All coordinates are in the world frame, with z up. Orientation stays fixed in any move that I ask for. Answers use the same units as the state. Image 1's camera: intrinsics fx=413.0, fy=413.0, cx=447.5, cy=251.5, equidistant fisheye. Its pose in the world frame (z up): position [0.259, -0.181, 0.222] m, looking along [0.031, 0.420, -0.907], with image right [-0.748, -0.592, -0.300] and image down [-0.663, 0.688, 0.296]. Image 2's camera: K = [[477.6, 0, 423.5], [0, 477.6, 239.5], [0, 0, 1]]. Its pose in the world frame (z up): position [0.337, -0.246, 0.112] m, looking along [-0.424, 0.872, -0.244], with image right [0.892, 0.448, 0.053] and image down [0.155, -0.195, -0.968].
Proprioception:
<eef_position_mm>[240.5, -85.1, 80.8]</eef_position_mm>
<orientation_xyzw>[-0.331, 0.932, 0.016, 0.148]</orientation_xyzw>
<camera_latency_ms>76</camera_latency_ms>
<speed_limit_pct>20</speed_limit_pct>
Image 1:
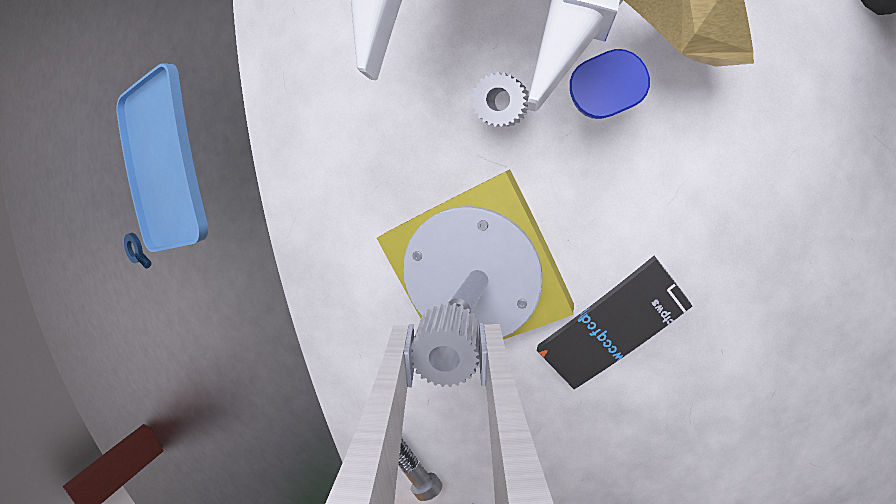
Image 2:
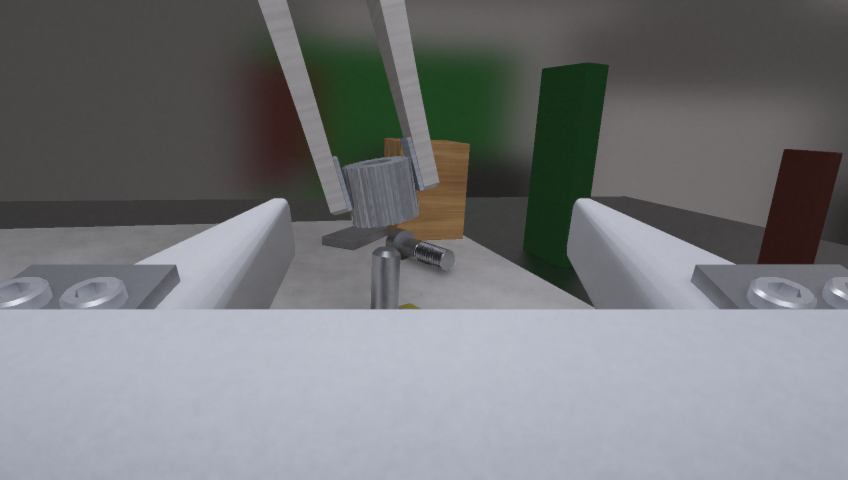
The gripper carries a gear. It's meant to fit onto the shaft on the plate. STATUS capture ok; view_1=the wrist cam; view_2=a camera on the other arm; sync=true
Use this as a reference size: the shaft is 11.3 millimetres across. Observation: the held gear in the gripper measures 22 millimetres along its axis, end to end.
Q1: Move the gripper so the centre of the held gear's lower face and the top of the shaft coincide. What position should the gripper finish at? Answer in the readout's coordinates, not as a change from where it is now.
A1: [242.9, -88.1, 69.2]
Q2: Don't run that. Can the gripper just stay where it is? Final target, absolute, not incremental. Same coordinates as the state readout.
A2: [240.5, -85.1, 80.8]
